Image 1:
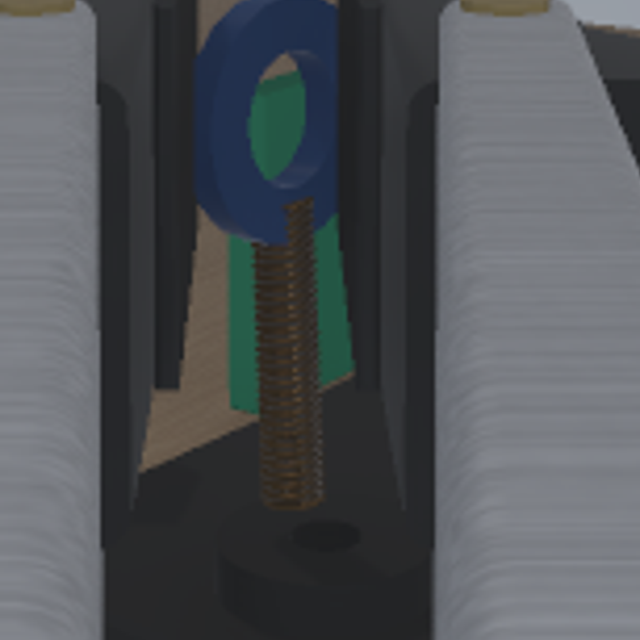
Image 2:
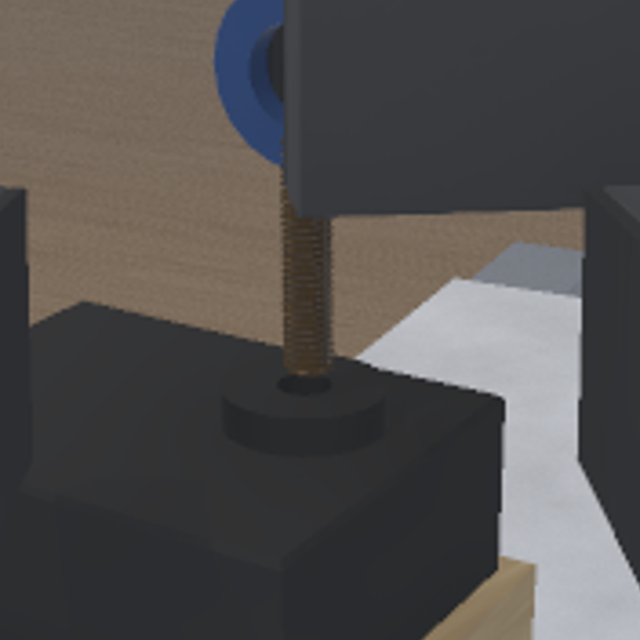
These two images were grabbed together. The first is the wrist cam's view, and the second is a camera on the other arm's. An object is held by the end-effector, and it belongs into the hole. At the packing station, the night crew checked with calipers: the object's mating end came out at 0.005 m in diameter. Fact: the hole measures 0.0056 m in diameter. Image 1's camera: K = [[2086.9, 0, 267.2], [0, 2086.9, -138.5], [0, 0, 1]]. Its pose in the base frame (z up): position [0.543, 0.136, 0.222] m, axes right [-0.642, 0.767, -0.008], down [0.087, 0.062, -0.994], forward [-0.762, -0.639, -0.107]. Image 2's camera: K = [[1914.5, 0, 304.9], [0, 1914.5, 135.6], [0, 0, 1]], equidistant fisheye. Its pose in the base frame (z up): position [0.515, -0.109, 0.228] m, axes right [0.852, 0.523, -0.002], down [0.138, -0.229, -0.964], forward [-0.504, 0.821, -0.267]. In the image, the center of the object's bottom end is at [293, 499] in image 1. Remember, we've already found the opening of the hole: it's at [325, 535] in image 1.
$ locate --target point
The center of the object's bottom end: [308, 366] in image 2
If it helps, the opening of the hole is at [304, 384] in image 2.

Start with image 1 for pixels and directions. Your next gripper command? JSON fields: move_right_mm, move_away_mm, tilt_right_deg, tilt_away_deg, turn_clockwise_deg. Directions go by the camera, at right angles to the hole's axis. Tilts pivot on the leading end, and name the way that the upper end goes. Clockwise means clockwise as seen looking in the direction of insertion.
{"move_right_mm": 2.5, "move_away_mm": 0.1, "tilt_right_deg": 2, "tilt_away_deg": -1, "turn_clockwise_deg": 0}
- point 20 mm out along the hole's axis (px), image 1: [324, 281]
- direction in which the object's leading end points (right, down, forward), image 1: [0.04, 1.00, 0.09]
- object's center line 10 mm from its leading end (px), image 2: [307, 271]
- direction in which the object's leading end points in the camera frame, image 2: [0.01, 0.95, 0.30]
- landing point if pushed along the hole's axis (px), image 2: [308, 394]
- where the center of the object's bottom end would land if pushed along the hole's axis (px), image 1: [293, 536]
